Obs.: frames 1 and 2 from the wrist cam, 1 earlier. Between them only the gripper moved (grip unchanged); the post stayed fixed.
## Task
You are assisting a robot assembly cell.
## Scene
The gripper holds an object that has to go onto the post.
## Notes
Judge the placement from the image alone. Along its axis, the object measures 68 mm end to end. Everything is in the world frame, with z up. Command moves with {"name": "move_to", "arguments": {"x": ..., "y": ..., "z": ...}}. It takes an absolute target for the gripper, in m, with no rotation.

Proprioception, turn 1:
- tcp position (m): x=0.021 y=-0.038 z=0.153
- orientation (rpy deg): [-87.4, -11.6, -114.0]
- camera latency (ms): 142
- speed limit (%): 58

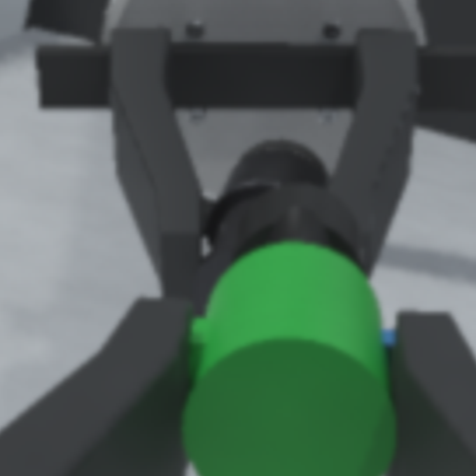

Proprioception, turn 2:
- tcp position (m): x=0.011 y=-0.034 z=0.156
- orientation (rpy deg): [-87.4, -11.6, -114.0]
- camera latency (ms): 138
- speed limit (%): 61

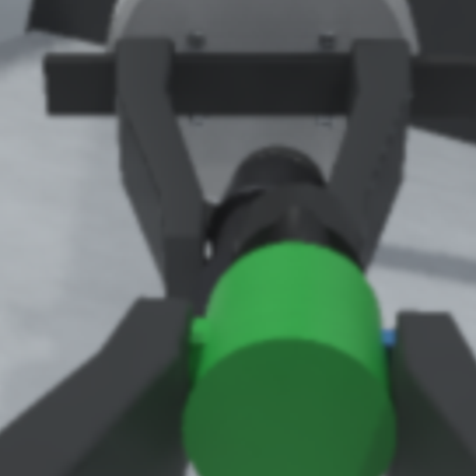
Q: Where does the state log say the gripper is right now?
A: x=0.011 y=-0.034 z=0.156
